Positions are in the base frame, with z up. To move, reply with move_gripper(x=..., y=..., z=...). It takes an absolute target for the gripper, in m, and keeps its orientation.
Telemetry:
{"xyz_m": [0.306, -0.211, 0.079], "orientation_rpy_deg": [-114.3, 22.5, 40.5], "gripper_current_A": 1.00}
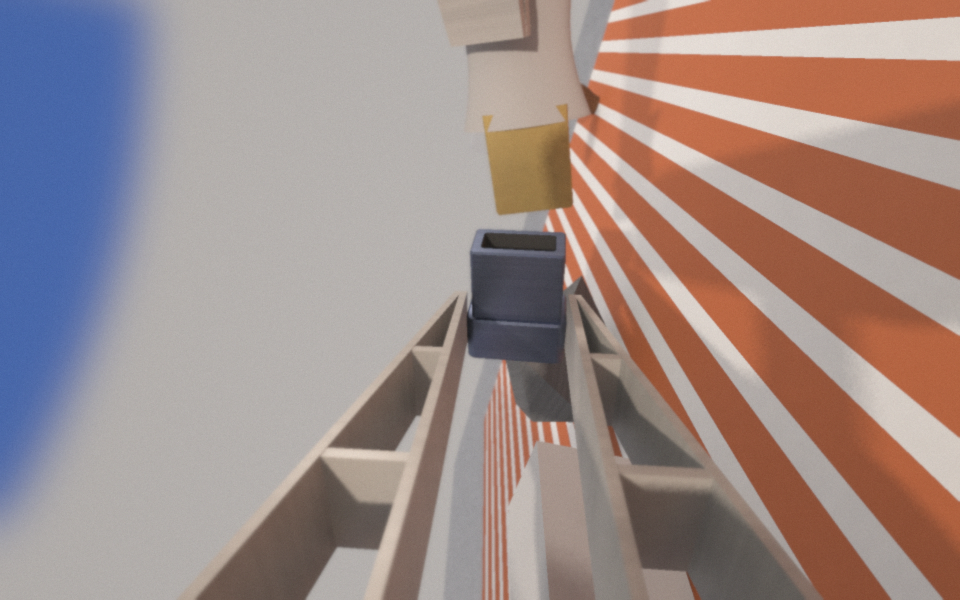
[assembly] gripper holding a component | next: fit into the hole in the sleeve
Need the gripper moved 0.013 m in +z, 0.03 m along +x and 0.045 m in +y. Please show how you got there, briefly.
Now at [0.306, -0.211, 0.079]
Move by [0.030, 0.045, 0.013]
x: 0.306 + 0.030 = 0.336
y: -0.211 + 0.045 = -0.166
z: 0.079 + 0.013 = 0.092
Answer: move_gripper(x=0.336, y=-0.166, z=0.092)
